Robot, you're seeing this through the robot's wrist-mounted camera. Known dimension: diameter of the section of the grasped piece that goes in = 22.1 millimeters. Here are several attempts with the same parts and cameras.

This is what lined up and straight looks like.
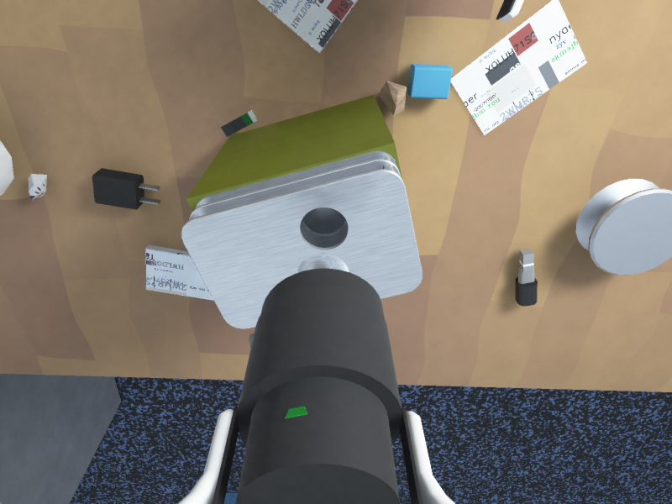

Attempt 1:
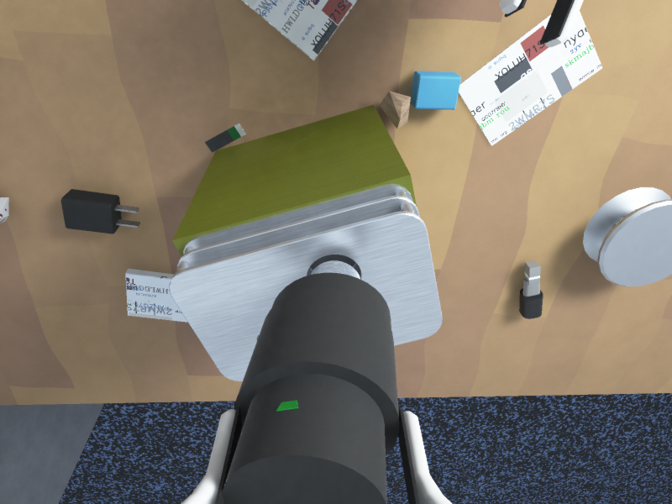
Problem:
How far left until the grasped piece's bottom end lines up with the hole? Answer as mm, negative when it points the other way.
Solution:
+0.3

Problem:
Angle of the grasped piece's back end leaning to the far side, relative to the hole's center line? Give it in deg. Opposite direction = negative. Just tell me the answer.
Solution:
-6

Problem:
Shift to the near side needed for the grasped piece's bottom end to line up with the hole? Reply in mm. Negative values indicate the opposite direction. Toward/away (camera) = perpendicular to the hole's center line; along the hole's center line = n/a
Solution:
-2.4
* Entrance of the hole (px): x=334, y=277
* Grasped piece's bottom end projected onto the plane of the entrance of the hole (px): x=334, y=272
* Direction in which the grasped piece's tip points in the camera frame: [0.07, -0.47, 0.88]

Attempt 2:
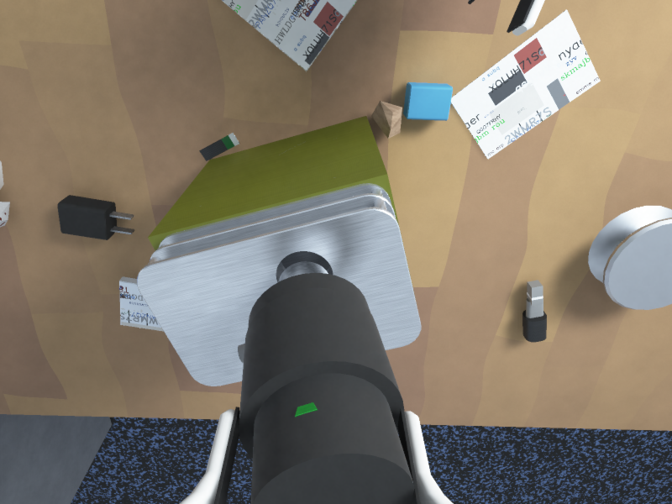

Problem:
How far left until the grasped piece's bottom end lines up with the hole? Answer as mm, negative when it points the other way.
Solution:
+0.2

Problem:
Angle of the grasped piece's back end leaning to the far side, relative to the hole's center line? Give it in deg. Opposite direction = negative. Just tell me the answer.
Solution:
-2

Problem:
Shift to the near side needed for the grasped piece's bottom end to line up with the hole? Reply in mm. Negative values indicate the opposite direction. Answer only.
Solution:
+1.9
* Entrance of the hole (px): x=304, y=275
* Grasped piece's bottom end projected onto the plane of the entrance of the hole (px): x=304, y=279
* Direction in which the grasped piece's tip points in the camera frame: [-0.14, -0.46, 0.87]

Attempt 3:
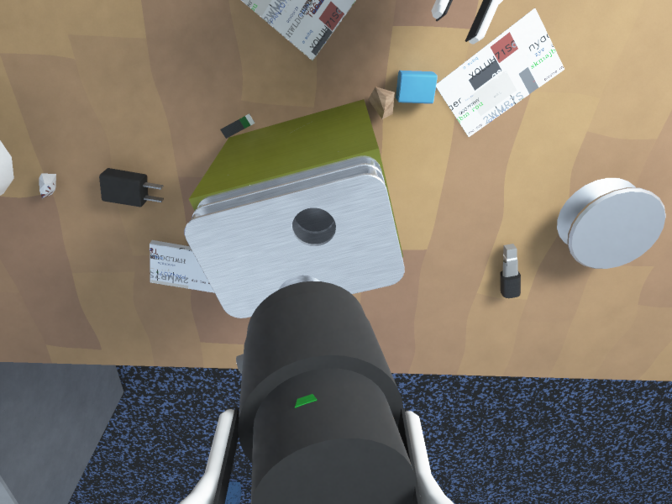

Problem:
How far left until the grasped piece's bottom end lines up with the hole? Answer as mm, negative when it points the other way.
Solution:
-3.4

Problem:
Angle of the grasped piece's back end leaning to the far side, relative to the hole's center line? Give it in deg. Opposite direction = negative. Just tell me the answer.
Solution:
-10

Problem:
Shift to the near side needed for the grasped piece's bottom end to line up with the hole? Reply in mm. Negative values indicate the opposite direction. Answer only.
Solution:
+0.4
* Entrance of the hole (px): x=314, y=227
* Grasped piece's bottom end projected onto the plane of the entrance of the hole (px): x=307, y=227
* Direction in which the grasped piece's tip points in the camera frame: [-0.15, -0.37, 0.91]

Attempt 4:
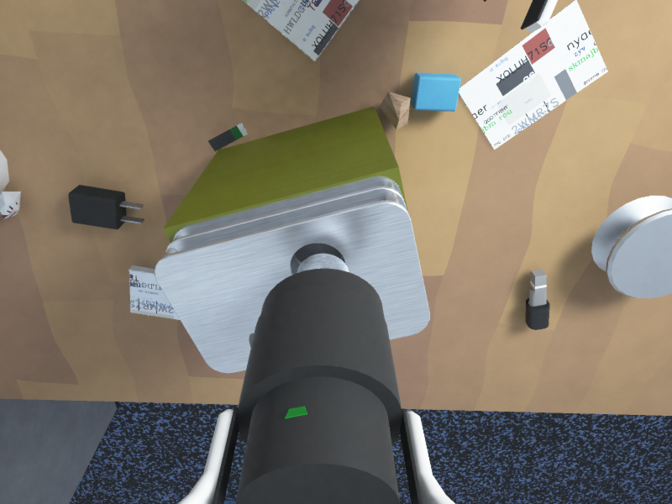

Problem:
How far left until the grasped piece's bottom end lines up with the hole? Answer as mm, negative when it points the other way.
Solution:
+2.3

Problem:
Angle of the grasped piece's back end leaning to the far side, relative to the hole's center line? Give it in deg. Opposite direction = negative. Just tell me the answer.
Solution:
0

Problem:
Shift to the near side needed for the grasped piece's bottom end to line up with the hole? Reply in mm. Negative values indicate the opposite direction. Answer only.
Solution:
-1.4
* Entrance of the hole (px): x=317, y=266
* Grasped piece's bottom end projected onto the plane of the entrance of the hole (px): x=323, y=264
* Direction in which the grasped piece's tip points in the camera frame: [-0.01, -0.51, 0.86]

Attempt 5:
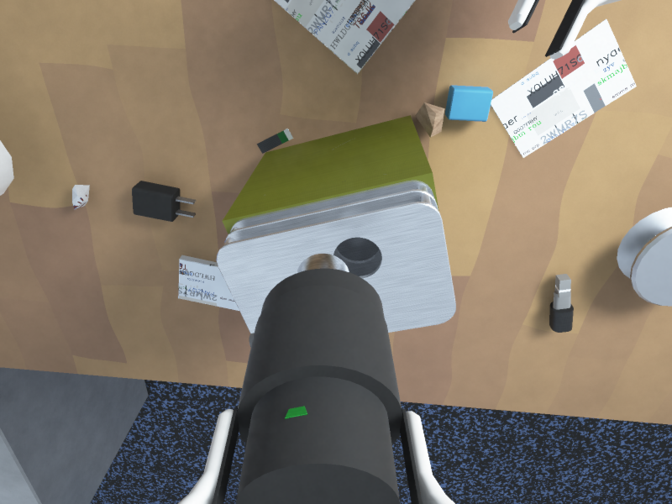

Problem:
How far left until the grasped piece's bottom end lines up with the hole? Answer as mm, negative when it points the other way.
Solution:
-15.1

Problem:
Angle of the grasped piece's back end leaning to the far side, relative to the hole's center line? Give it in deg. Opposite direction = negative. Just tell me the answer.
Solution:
0

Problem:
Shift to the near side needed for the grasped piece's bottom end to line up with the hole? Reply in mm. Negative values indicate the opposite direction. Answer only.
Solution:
-10.9
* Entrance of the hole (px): x=357, y=258
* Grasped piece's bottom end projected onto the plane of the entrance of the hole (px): x=328, y=237
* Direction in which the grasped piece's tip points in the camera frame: [-0.01, -0.51, 0.86]

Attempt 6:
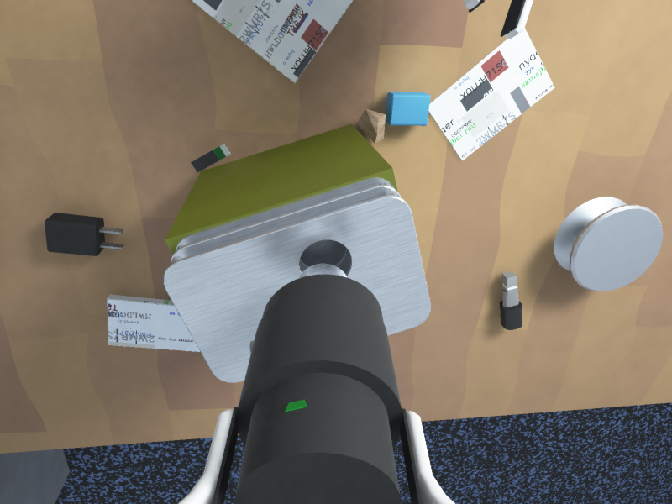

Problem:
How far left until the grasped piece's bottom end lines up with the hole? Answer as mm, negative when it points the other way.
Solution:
-3.1

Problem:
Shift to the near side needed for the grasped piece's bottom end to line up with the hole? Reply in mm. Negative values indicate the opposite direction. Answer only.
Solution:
+1.5
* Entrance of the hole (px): x=325, y=263
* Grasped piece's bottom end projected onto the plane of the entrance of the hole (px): x=319, y=268
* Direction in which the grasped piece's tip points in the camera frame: [-0.01, -0.45, 0.89]

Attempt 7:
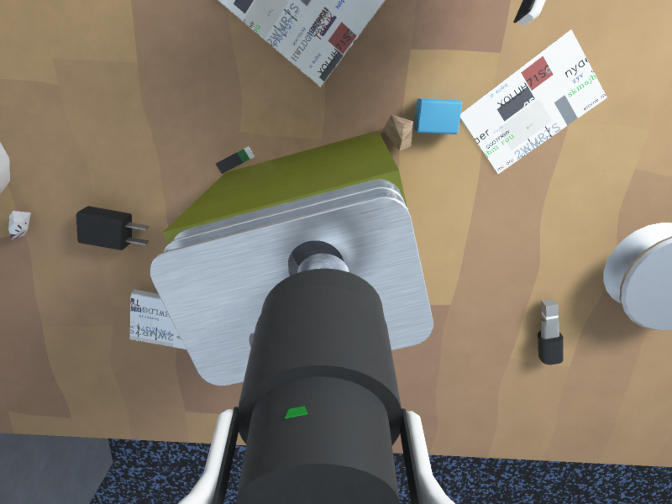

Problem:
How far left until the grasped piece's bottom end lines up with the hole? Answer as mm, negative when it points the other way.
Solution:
+3.4

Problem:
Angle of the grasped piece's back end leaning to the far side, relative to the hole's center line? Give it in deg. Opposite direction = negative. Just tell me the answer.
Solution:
+7

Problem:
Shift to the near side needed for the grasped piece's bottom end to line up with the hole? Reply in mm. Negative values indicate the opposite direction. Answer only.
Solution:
+1.5
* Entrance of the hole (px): x=315, y=266
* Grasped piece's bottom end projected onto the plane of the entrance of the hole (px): x=323, y=270
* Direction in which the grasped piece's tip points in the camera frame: [-0.01, -0.51, 0.86]
